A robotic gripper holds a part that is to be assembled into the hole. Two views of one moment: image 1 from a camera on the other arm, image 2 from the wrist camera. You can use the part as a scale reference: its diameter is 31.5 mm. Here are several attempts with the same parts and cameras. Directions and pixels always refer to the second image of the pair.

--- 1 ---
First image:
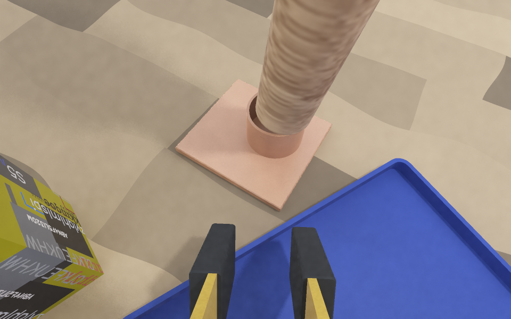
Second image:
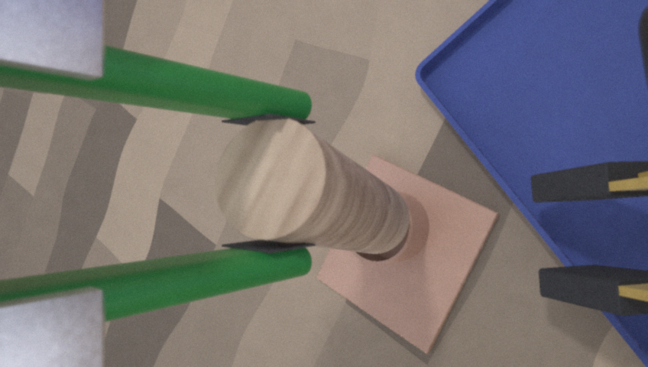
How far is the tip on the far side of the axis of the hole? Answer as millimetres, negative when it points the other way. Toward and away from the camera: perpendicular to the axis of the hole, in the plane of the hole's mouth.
-0.6
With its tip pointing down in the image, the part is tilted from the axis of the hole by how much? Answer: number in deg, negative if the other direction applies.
5
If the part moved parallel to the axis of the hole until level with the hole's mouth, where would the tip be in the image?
[377, 218]

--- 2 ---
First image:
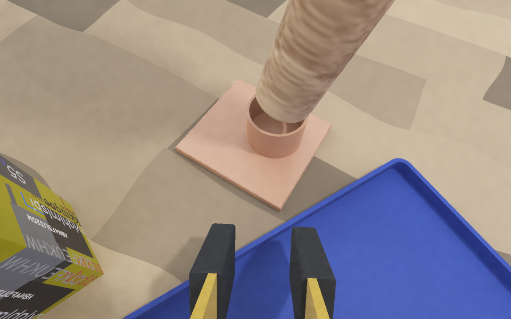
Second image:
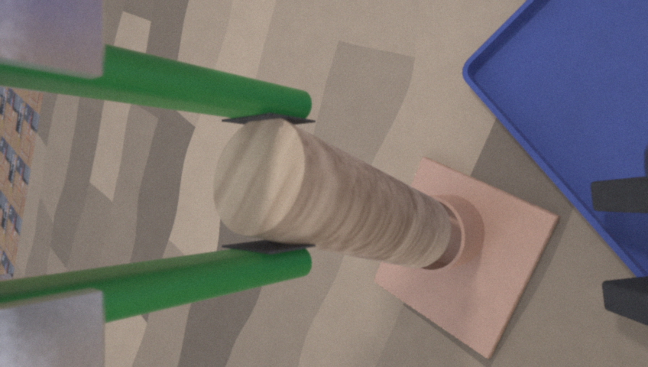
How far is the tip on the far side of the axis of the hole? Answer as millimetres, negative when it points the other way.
-1.1
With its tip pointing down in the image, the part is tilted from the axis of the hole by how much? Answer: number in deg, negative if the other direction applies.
12
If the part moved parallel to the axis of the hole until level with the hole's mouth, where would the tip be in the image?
[428, 228]

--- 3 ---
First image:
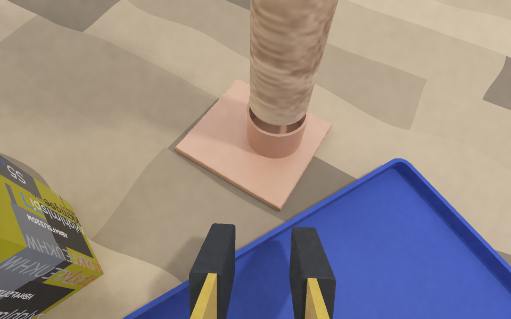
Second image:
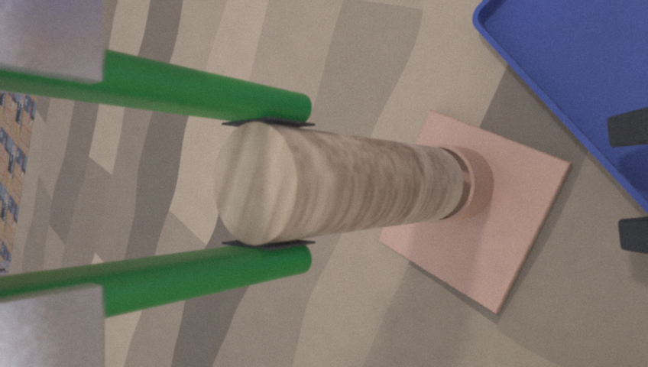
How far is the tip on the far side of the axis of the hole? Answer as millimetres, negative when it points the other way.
0.0
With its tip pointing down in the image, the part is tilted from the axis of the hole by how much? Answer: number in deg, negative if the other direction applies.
0
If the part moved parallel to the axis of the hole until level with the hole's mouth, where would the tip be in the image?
[435, 183]

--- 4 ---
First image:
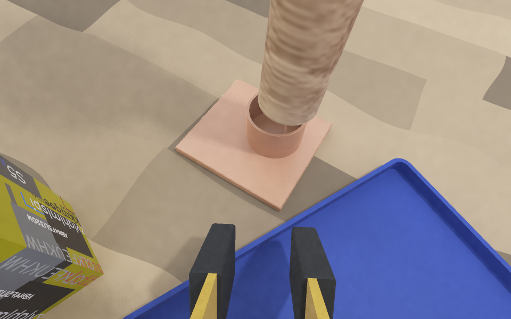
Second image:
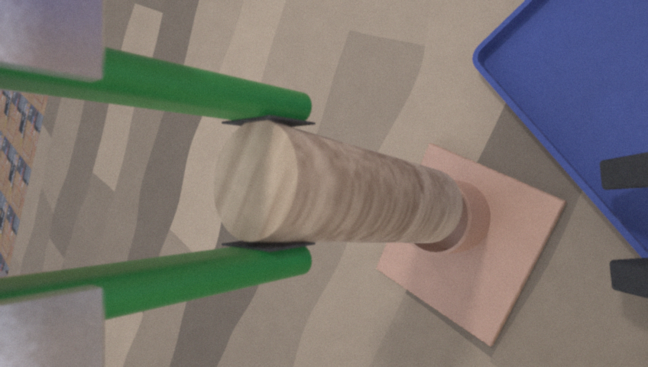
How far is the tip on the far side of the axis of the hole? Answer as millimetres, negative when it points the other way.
-2.9
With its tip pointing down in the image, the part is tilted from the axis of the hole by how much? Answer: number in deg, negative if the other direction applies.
3
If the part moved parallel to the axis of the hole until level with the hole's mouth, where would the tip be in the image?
[439, 205]

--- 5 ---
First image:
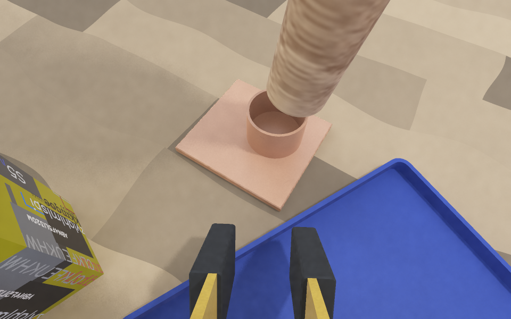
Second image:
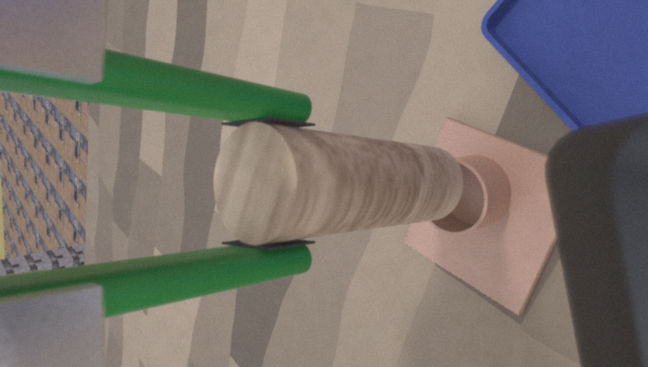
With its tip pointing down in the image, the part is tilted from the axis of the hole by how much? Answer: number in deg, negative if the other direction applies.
5
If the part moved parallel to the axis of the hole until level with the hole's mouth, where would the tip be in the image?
[448, 179]

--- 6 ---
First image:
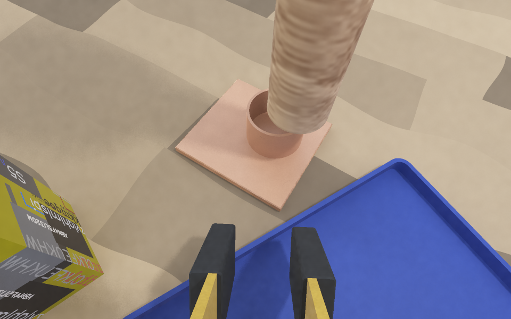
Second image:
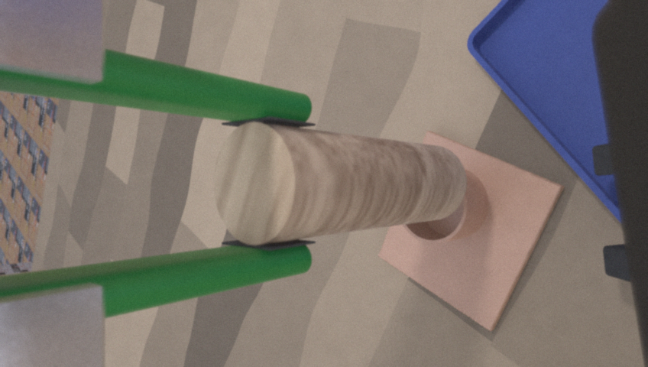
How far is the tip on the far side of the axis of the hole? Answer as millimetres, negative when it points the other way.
-7.0
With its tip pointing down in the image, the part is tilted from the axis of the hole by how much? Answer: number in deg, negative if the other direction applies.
0
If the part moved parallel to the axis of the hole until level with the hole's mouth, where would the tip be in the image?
[443, 182]
